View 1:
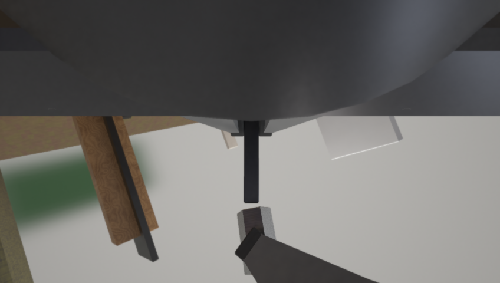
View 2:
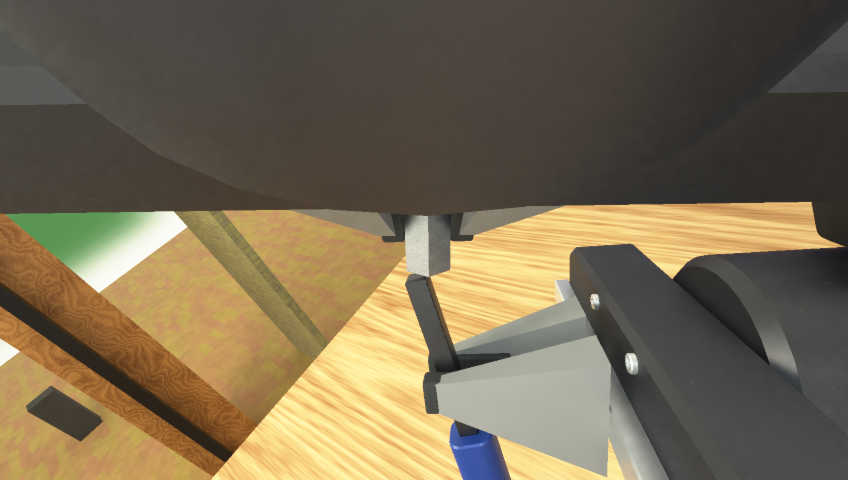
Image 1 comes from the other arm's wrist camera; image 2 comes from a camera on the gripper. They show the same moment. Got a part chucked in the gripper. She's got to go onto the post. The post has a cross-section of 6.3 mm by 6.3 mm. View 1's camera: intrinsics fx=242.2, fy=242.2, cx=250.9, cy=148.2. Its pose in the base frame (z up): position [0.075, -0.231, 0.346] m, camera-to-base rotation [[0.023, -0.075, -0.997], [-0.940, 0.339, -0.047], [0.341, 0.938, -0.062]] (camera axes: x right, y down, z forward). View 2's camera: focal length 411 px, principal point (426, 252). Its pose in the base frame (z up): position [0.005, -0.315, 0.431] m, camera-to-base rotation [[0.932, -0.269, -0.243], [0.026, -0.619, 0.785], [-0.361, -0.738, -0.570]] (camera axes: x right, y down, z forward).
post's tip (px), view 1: (251, 202)
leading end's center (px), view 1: (253, 210)
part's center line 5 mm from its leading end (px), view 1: (255, 223)
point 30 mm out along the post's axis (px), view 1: (251, 277)
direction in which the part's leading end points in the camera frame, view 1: [-0.15, -0.90, 0.40]
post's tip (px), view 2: (416, 275)
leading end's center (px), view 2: (427, 265)
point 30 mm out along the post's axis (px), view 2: (380, 174)
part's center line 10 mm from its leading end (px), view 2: (427, 232)
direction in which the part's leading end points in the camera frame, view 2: [0.01, 0.88, 0.47]
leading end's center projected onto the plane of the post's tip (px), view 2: (430, 272)
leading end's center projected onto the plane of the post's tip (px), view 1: (253, 204)

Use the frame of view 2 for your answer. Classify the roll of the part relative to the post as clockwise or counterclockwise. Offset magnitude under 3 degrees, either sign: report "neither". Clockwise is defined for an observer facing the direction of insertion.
counterclockwise

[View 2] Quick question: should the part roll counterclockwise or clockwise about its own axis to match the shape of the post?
clockwise

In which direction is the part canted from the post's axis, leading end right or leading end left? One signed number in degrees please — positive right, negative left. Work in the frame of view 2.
-15

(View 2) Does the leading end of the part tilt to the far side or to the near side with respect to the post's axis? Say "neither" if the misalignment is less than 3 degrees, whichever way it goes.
far side

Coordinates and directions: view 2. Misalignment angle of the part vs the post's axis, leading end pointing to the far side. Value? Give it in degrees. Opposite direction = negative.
14

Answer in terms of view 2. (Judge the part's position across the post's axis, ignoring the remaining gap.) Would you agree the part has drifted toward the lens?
Yes

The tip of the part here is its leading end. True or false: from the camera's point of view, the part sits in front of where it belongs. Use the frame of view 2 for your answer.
True

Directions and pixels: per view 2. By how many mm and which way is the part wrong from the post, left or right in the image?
4 mm right

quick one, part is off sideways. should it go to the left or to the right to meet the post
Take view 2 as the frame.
to the left

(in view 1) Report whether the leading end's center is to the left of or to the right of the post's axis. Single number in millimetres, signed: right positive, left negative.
1
